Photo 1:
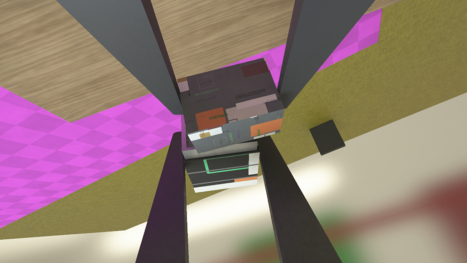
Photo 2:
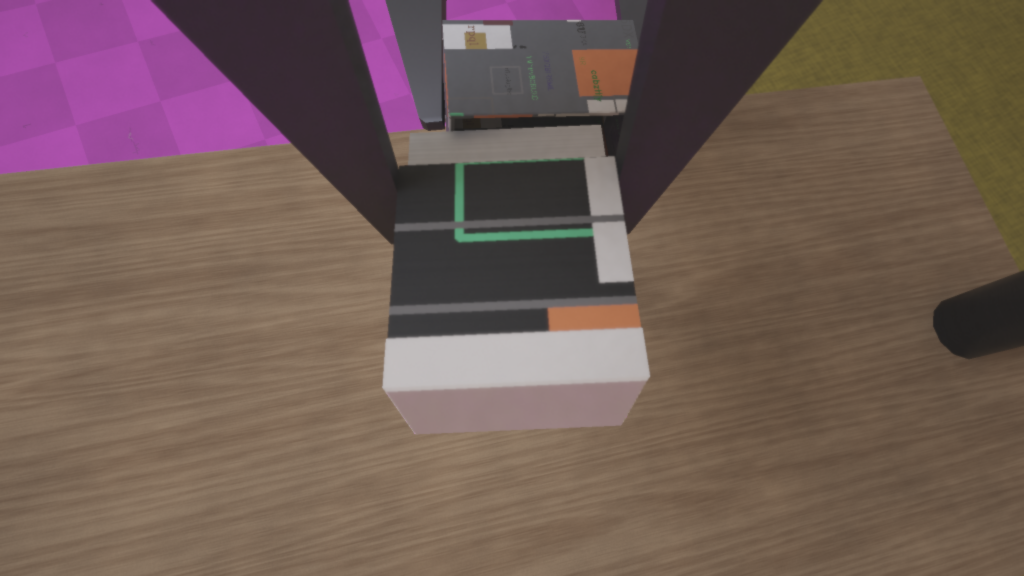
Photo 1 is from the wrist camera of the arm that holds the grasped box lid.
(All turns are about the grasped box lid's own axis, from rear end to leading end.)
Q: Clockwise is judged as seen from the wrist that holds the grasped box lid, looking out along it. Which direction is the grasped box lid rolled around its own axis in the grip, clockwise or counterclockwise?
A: counterclockwise

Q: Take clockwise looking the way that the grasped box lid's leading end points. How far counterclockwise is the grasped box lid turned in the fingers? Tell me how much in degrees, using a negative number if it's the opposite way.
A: 11
